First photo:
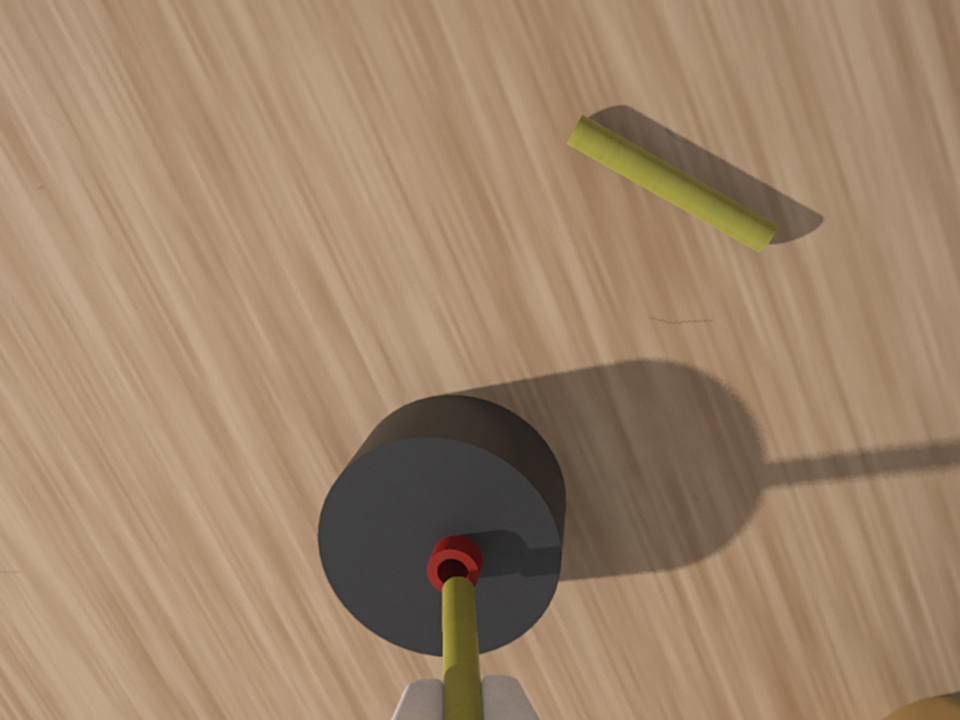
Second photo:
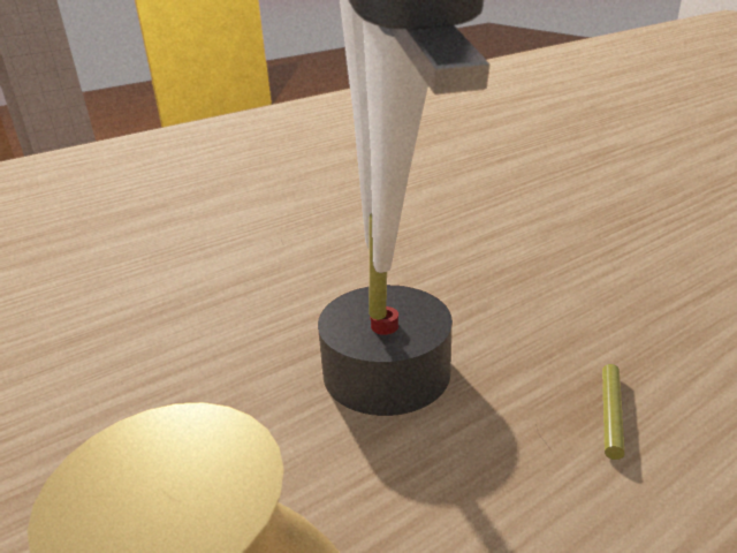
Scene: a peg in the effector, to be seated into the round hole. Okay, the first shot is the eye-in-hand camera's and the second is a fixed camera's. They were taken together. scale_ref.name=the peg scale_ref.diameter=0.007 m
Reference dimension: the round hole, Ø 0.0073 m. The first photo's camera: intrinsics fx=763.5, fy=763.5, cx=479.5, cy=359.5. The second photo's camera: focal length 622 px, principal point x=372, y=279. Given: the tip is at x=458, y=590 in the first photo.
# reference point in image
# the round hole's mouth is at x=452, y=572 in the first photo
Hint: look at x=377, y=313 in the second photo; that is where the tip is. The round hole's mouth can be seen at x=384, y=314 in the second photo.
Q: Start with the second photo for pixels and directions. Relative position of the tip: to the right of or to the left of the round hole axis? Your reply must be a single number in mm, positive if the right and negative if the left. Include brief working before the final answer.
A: Tip at x=377, y=313, round hole at x=384, y=314
Gap along the axis ≈ 2.0 mm
Pushed straight in, it lands at x=377, y=317
Its miss has a component of 6.6 px to the left
Scale that way ≈ 2.41 px/mm
Offset = 6.6 / 2.41 = 2.7 mm
Answer: -2.7
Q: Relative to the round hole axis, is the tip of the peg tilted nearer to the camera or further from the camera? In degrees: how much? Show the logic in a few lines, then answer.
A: If it were straight, the peg would be seen about 56° from end-on
It's seen about 45° from end-on
Its tail end leans 56 - 45 = 11° nearer to the camera, so its tip points further from the camera
Answer: Further, 11°
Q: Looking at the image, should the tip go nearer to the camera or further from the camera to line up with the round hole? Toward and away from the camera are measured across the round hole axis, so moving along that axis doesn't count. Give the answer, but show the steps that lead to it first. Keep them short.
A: The second photo: tip at x=377, y=313, round hole at x=384, y=314
The first photo: tip at x=458, y=590, round hole at x=452, y=572
Let g be the gap along the axis, d the offset away from the second photo's camera, and s the offset to the right in the second photo
s ≈ -2.7 mm
In the second photo it looks 0.5 mm out along the axis: 0.83 g + 0.56 d = 0.5
In the first photo it looks 2.3 mm across the axis (right is positive): -1.0 d - 0.09 s = 2.3
Solving: g = 2.0 mm, d = -2.1 mm
Answer: Further
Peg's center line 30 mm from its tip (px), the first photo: x=462, y=684
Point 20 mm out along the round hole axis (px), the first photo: x=434, y=628
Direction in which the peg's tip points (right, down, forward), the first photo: [-0.05, -0.29, 0.96]
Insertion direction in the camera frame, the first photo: [0.15, -0.29, 0.95]
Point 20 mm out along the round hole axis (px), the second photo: x=382, y=272
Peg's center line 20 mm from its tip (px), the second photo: x=378, y=277
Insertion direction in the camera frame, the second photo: [0.04, 0.86, 0.51]
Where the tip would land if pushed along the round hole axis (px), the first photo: x=459, y=585
